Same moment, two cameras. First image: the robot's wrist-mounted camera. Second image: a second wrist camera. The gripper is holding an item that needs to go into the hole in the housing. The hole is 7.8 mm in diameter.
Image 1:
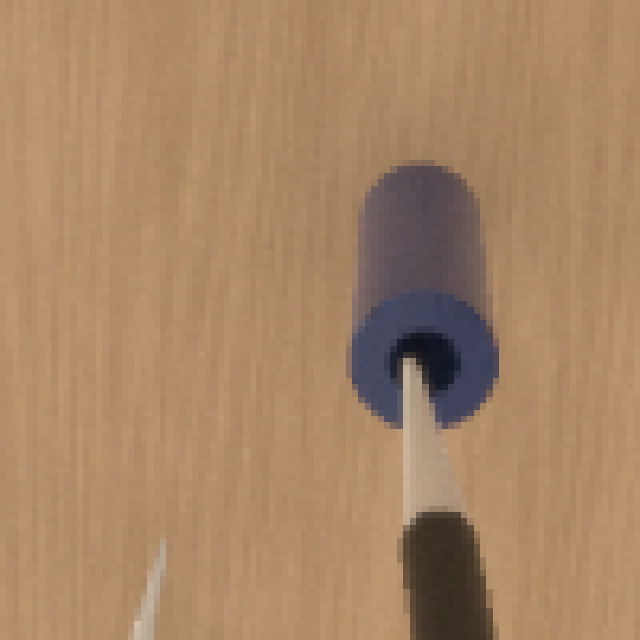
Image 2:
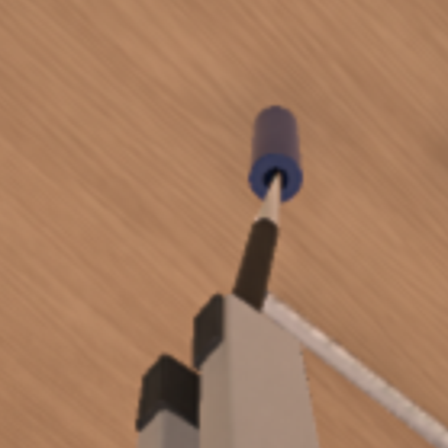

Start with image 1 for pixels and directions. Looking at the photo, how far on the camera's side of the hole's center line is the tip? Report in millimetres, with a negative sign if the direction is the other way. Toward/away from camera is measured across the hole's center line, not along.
0.0
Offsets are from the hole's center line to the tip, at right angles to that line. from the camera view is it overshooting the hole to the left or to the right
to the left
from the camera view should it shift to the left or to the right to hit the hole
to the right
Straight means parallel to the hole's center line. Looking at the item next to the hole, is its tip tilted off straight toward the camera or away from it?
Its tip is tilted off toward the camera.
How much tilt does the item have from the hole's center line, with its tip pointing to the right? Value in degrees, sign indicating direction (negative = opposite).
-3
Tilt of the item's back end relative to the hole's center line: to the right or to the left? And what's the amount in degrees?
Right, 3 degrees
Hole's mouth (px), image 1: [423, 363]
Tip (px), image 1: [410, 364]
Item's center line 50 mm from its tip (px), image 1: [446, 590]
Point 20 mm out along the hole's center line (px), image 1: [425, 430]
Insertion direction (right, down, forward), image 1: [-0.05, -0.40, 0.92]
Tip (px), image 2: [278, 176]
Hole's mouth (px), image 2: [275, 179]
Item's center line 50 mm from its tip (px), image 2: [261, 244]
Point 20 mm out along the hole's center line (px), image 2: [275, 203]
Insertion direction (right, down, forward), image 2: [0.07, -0.35, 0.94]
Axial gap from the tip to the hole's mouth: 0.2 mm
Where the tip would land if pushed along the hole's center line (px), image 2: [278, 175]
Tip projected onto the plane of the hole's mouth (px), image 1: [410, 363]
